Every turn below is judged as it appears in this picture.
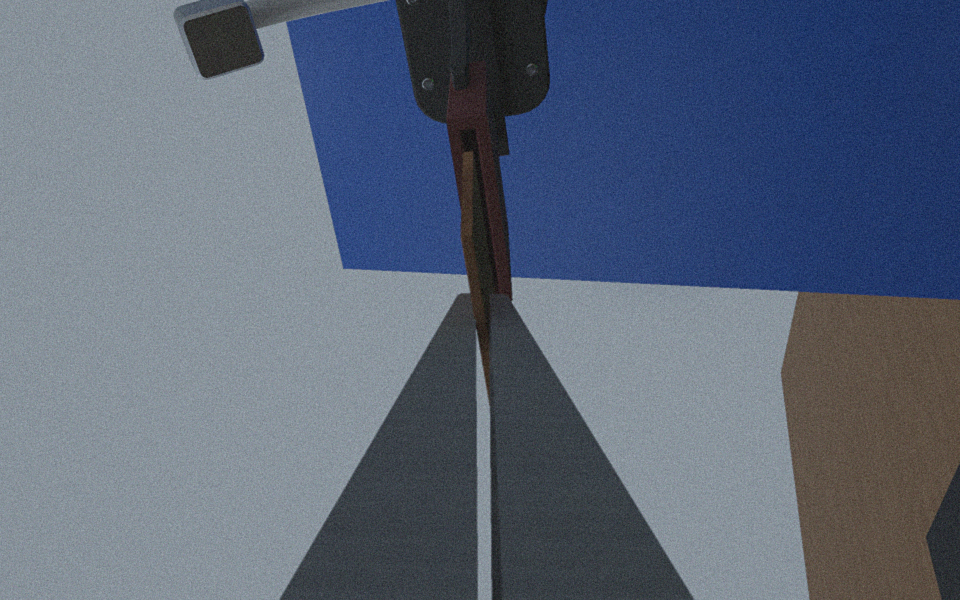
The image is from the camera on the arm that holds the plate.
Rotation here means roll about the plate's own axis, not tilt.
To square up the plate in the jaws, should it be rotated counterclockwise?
no
